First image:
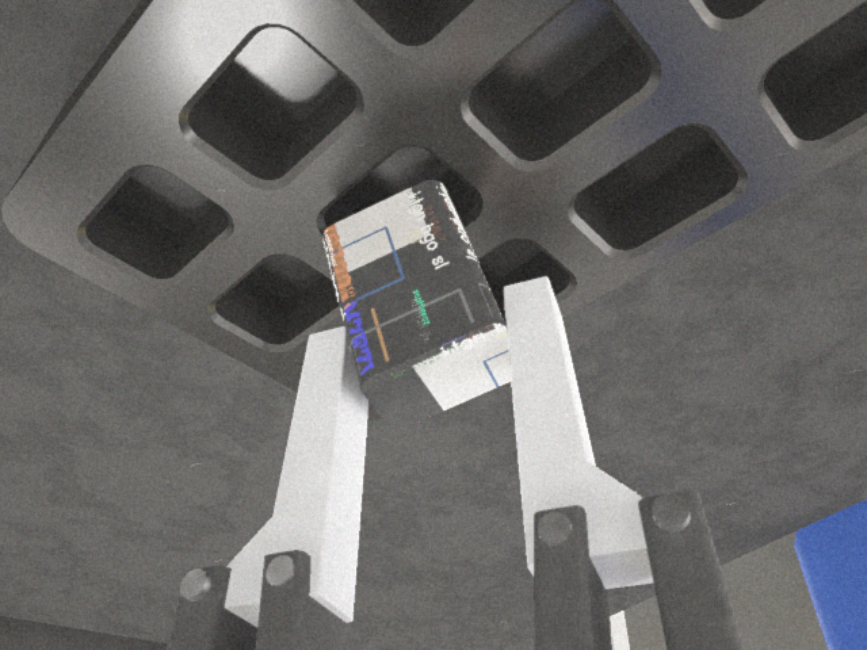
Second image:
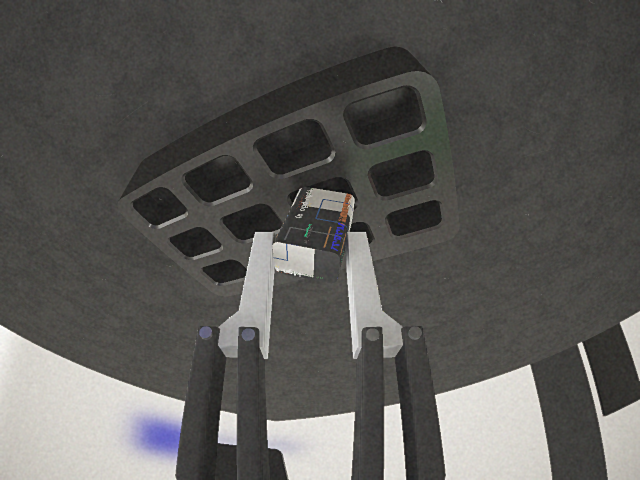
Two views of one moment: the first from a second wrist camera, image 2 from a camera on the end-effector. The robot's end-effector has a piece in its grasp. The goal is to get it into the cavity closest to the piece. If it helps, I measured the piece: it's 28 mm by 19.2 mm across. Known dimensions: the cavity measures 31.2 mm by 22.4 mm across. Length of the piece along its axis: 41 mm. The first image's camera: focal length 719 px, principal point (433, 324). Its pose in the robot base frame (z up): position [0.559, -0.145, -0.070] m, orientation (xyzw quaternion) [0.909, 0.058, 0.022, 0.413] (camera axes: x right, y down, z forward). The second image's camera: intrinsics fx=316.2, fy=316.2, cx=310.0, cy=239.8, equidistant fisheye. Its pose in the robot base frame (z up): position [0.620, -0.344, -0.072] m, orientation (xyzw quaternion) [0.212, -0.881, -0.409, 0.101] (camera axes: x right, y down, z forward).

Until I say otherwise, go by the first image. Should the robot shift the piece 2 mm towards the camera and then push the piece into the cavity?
Not yet. Swing the piece's tail end 16° left, pivoting on its leading end. Roll it 24° counterclockwise, as seen from its tail end. Then make that move, and push it straight in.

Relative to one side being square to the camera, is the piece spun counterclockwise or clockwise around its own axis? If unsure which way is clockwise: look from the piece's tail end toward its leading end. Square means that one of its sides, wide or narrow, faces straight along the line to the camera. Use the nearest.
Counterclockwise
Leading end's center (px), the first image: (394, 233)
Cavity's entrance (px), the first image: (398, 214)
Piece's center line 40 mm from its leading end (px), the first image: (444, 376)
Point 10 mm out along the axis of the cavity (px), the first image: (396, 245)
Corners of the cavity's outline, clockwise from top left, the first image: (313, 224), (412, 141), (485, 205), (387, 275)
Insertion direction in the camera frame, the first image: [0.01, -0.75, 0.66]
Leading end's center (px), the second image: (326, 205)
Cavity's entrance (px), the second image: (323, 201)
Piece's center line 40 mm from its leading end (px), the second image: (305, 262)
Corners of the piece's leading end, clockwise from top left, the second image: (299, 186), (355, 194), (351, 224), (299, 215)
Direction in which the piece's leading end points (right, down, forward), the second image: [0.24, -0.67, 0.70]
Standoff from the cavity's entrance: 4 mm
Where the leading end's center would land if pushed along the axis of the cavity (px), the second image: (325, 200)
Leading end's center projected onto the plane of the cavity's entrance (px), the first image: (395, 219)

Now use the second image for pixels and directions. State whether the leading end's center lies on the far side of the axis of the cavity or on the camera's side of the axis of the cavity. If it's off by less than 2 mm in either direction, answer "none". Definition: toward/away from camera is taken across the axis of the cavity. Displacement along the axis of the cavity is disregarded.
none
